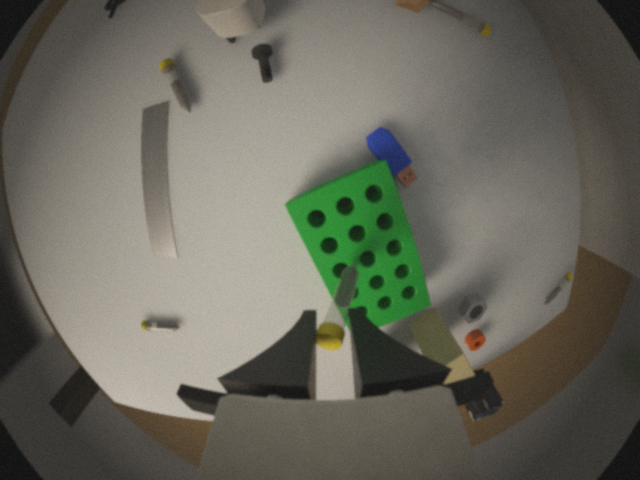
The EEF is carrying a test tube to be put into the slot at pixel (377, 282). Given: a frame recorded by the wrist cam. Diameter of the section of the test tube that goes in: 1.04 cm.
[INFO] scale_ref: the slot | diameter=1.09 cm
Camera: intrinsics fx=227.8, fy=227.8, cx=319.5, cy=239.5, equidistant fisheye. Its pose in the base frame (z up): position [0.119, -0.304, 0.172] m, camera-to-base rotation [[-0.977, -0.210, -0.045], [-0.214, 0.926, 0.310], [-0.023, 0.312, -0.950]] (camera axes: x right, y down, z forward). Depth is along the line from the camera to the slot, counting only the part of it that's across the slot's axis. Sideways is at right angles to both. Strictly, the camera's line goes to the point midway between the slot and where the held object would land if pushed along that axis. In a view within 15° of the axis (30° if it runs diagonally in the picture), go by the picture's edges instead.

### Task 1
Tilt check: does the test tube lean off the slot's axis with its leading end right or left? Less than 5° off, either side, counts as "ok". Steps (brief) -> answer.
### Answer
Leading end at x=353, y=265
50 mm back along its center line: x=334, y=323
If it were straight, that would be at x=365, y=310
The difference has a component of 35.2 px left
At about 2.15 px/mm, that's 35.2 / 2.15 = 16.4 mm
Its tail end leans asin(16.4 / 50) = 19° that way, so its leading end points right
Answer: Right
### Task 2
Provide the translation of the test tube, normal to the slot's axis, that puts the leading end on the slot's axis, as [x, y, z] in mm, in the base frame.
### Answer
[-19.7, 9.4, 0.0]
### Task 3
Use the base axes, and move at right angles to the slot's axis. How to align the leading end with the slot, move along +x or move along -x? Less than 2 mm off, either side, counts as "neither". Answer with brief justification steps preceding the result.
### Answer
Move right ≈ 11.0 mm, along [-0.83, -0.56, 0.00]
Move to the far side ≈ 18.9 mm, along [-0.56, 0.83, 0.00]
x: 11.0 × -0.83 + 18.9 × -0.56 = -19.7 mm
Answer: -x
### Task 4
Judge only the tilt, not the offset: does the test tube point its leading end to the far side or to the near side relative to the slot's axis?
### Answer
Near side
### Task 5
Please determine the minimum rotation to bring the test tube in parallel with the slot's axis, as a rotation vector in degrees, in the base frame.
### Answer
[15, -13, 0]
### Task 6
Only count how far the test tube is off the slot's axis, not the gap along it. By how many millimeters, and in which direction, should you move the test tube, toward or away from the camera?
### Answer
18.9 mm away from the camera
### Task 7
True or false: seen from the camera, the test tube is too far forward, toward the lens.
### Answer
True
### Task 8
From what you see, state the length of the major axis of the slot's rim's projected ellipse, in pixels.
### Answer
16 px
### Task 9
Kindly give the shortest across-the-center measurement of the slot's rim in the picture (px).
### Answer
13 px
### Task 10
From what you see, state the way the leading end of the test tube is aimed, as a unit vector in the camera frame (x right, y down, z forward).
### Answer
[0.30, -0.48, 0.83]
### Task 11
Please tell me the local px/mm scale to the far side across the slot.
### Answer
1.2
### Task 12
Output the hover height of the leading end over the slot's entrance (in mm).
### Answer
0.6 mm
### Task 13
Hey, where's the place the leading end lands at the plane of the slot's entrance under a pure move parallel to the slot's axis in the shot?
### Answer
x=353, y=264
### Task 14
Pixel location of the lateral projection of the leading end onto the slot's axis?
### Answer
x=377, y=282
